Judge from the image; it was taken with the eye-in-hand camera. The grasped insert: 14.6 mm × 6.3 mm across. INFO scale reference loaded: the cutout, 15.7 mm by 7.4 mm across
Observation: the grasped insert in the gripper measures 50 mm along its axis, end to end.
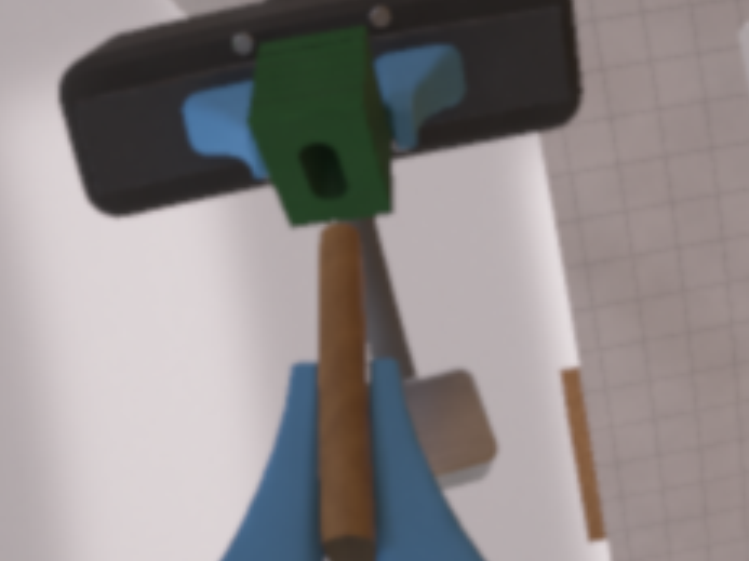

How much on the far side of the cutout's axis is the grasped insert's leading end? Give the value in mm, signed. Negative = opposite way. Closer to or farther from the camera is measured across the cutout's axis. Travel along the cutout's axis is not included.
-10.8
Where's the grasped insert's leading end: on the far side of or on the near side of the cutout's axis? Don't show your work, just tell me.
near side
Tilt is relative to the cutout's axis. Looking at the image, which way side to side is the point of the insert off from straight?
Left
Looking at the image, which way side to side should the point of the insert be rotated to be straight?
Right
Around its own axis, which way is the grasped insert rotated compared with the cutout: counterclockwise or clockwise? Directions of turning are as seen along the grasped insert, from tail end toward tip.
clockwise
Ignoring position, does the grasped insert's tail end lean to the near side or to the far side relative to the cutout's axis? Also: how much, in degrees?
near side, 3°
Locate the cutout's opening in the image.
(323, 172)
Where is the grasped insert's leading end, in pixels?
(341, 254)
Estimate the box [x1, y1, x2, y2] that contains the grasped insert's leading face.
[318, 223, 363, 283]
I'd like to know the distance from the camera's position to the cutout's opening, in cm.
16.0 cm
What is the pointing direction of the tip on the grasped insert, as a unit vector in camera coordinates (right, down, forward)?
[-0.12, -0.75, 0.65]
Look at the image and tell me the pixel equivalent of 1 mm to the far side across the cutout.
3.7
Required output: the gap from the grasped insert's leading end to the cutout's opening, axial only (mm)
28.1 mm
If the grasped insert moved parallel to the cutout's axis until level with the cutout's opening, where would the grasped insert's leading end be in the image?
(345, 131)
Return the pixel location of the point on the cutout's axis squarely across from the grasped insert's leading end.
(318, 294)
